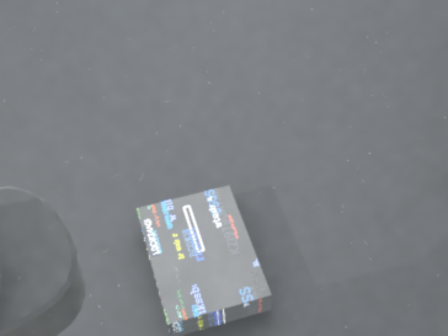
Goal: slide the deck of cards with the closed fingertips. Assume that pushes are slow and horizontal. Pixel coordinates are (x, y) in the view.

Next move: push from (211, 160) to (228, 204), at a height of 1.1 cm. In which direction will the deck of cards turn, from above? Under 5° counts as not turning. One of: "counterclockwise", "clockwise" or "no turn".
clockwise
